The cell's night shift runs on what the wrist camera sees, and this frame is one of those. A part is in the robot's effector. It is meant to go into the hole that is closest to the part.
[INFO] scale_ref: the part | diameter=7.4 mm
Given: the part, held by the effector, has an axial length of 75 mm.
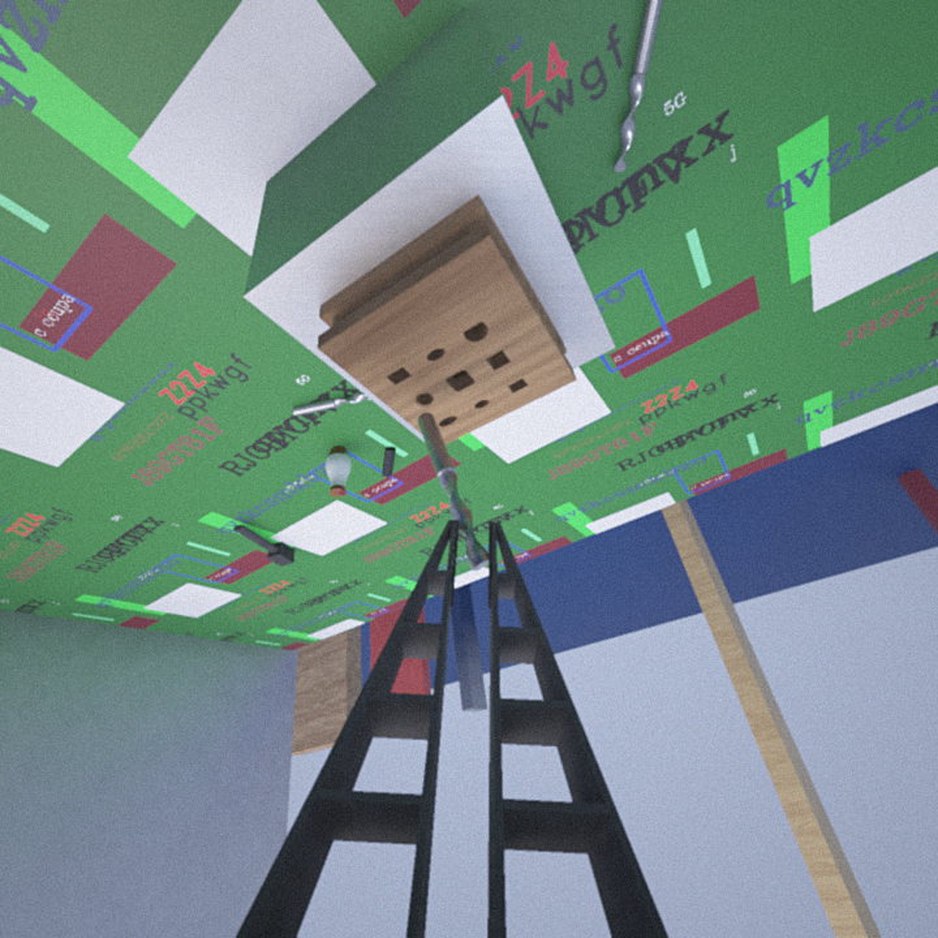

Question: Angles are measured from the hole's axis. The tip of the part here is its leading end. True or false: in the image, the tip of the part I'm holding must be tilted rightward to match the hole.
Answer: True
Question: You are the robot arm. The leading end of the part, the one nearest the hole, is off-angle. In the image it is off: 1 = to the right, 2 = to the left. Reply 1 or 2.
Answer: 2
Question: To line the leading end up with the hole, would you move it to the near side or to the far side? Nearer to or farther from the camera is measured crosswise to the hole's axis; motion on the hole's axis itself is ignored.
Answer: far side
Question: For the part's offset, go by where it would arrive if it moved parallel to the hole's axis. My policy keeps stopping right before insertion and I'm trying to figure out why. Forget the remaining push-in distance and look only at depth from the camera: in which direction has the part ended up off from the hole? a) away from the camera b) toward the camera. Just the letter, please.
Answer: b
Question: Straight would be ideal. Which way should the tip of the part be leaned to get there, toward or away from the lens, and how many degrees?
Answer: Toward the lens, 6°
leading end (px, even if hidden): (425, 417)
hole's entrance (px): (425, 400)
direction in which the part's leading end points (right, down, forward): [-0.31, -0.74, 0.59]
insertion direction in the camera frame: [-0.13, -0.83, 0.54]
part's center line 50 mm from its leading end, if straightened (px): (436, 519)
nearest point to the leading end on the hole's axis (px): (427, 421)
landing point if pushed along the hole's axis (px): (422, 396)
